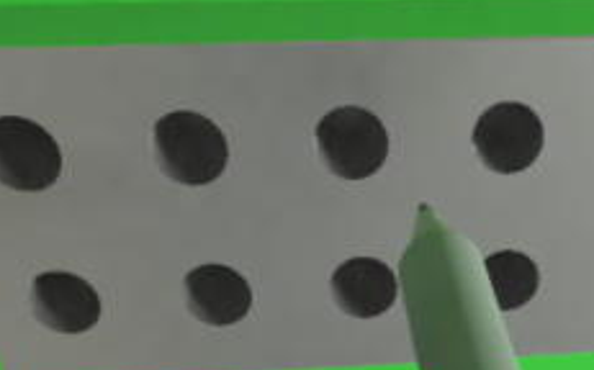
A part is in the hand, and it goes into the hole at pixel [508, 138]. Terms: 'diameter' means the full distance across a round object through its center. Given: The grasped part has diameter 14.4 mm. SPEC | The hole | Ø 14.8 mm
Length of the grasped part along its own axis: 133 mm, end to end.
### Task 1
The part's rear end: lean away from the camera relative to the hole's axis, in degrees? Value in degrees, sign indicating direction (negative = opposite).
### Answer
1

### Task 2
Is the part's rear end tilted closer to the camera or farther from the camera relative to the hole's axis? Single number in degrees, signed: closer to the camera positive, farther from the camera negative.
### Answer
-1

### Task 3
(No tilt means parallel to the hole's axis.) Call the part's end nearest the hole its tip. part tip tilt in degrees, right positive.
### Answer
-2

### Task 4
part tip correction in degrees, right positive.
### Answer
2

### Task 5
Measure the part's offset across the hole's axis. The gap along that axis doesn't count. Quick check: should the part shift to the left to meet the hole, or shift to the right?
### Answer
It should shift to the right.

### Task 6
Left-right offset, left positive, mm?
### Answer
19.3 mm
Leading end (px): [423, 206]
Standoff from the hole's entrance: 26.8 mm
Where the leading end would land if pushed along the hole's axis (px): [412, 149]
